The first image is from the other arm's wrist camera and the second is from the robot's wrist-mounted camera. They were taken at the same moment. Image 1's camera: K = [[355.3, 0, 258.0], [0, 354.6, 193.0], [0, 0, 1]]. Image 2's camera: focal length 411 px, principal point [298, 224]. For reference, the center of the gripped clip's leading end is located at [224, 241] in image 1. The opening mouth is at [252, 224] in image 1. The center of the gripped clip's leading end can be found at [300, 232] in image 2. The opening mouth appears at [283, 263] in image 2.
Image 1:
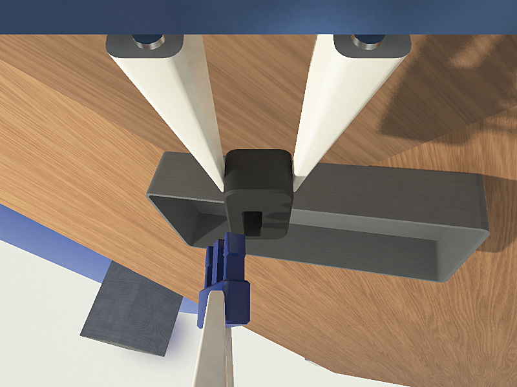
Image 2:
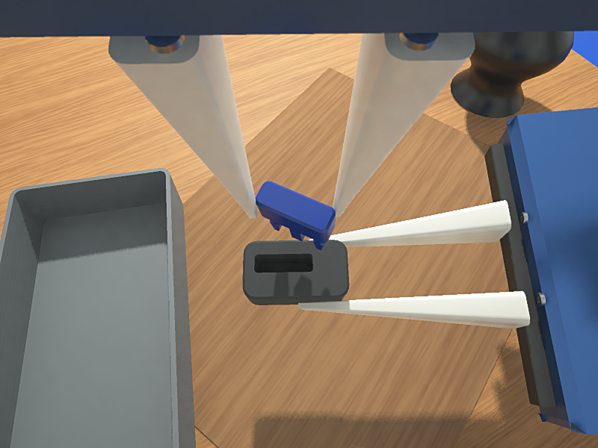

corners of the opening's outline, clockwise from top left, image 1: [241, 211], [262, 211], [262, 236], [244, 236]
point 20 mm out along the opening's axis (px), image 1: [252, 271]
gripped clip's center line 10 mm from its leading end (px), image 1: [223, 266]
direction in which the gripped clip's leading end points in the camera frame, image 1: [0.00, -0.91, 0.42]
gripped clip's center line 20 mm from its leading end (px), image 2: [297, 216]
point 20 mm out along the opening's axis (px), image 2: [282, 251]
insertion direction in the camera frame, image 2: [0.00, 0.32, 0.95]
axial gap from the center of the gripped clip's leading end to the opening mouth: 10.5 mm
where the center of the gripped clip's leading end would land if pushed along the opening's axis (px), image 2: [300, 239]
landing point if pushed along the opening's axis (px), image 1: [226, 216]
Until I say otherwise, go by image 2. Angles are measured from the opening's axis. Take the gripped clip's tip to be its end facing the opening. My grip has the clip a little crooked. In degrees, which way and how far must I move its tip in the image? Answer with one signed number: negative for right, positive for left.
5°
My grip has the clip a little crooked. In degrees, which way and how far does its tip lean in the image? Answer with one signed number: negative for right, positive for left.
-5°
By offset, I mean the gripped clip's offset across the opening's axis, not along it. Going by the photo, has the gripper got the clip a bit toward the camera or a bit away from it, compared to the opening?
A bit away from the camera, 10.4 mm.
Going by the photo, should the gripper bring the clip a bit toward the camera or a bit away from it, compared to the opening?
A bit toward the camera, 10.4 mm.
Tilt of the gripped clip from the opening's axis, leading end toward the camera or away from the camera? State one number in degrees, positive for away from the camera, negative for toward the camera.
0
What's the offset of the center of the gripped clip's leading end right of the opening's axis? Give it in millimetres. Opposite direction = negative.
7.9
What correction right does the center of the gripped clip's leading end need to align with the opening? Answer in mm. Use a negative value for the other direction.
-7.9
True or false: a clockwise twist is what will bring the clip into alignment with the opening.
False
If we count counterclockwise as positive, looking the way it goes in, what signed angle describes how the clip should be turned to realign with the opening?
27°
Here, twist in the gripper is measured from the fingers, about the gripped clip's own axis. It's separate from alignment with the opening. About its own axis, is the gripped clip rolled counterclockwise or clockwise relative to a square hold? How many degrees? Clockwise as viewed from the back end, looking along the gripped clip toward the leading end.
27° clockwise
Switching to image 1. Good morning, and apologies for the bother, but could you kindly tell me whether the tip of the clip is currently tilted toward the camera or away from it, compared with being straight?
Toward
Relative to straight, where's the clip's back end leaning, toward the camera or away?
It's leaning away from the camera.
